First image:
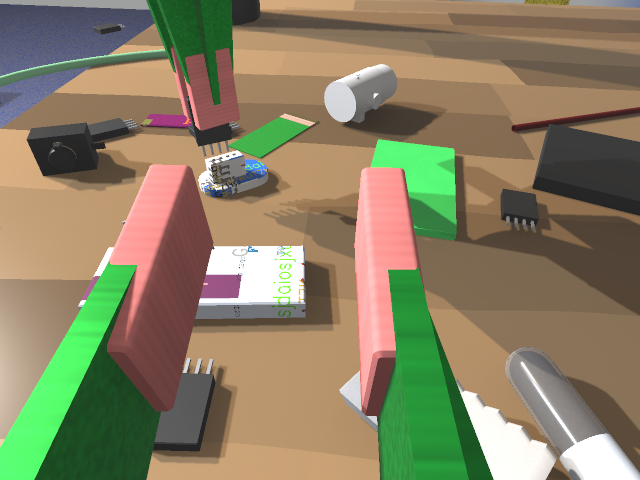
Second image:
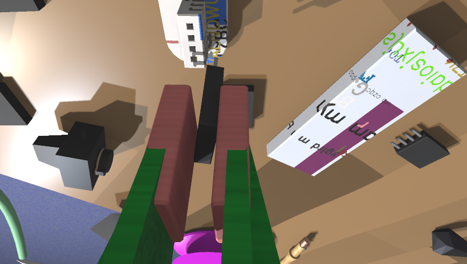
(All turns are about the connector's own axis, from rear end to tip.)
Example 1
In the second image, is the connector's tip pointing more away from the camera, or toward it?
away
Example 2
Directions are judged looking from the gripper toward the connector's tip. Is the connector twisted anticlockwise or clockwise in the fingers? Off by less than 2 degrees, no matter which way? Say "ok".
clockwise
